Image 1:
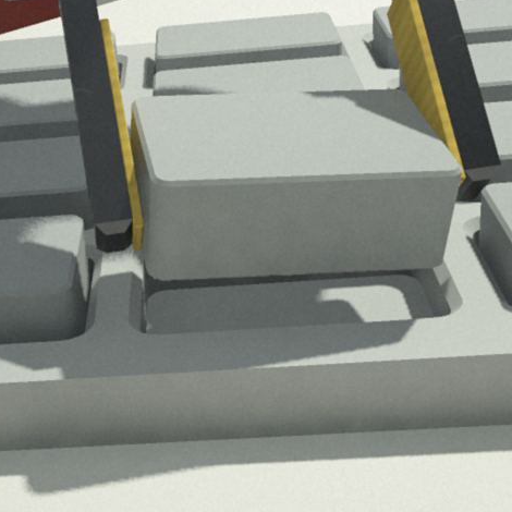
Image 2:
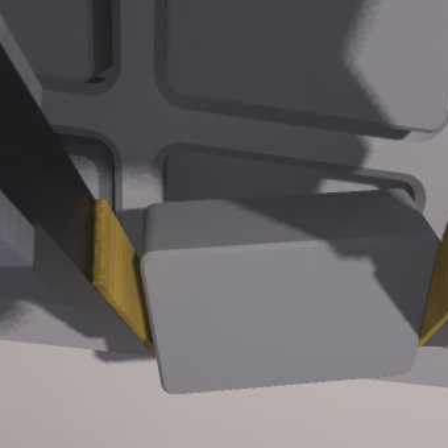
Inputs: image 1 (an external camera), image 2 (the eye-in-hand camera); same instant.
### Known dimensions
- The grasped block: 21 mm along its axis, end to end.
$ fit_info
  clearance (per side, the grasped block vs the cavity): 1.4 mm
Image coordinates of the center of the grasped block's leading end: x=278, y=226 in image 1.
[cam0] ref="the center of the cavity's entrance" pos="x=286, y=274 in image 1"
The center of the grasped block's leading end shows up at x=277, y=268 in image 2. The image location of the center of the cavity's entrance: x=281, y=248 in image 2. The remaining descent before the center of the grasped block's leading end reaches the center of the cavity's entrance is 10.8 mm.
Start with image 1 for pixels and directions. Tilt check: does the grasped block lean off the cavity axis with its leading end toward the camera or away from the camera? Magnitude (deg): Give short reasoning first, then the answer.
Leading end at x=278, y=226
20 mm back along its center line: x=289, y=134
If it were straight, that would be at x=274, y=129
The difference has a component of 4.4 px toward the camera
At about 1.94 px/mm, that's 4.4 / 1.94 = 2.3 mm
Its tail end leans asin(2.3 / 20) = 7° that way, so its leading end points away from the camera
=> away, 7°
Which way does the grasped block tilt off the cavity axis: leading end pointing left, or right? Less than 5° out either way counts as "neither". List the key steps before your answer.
Leading end at x=278, y=226
20 mm back along its center line: x=289, y=134
If it were straight, that would be at x=274, y=129
The difference has a component of 14.6 px right
At about 5.5 px/mm, that's 14.6 / 5.5 = 2.7 mm
Its tail end leans asin(2.7 / 20) = 8° that way, so its leading end points left
=> left
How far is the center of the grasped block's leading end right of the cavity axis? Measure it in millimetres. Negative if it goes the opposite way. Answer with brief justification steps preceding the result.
Leading end at x=278, y=226, cavity at x=286, y=274
Gap along the axis ≈ 10.8 mm
Pushed straight in, it lands at x=280, y=275
Its miss has a component of 5.7 px left
Scale that way ≈ 5.13 px/mm
Offset = 5.7 / 5.13 = 1.1 mm
=> -1.1
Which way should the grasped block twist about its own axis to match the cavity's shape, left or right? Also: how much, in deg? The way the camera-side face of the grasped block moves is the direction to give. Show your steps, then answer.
Across its leading end, its midline runs from x=141, y=232 to x=412, y=221
Matched to the cavity, that would run from x=140, y=221 to x=417, y=231
So it's rolled about 8° right
=> left, 8°
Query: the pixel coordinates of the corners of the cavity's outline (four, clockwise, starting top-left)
x=143, y=243, x=417, y=224, x=456, y=310, x=138, y=330
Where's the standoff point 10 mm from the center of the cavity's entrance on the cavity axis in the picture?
x=284, y=228
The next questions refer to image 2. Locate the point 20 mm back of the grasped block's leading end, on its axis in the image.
x=291, y=321
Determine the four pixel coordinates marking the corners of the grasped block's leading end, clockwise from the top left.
x=145, y=205, x=406, y=190, x=384, y=319, x=166, y=336
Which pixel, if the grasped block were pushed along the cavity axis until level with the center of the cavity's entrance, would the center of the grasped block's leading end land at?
x=276, y=250
